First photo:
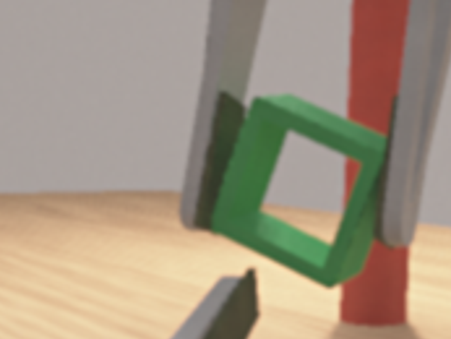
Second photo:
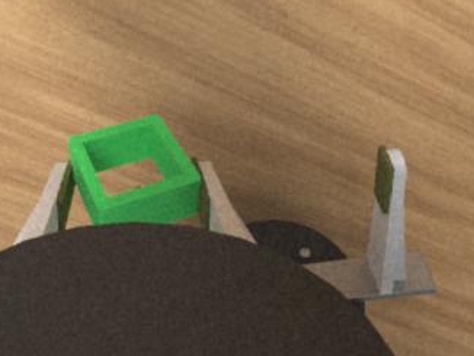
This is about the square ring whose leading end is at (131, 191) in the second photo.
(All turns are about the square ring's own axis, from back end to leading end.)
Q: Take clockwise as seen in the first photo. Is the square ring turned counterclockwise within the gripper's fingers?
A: No
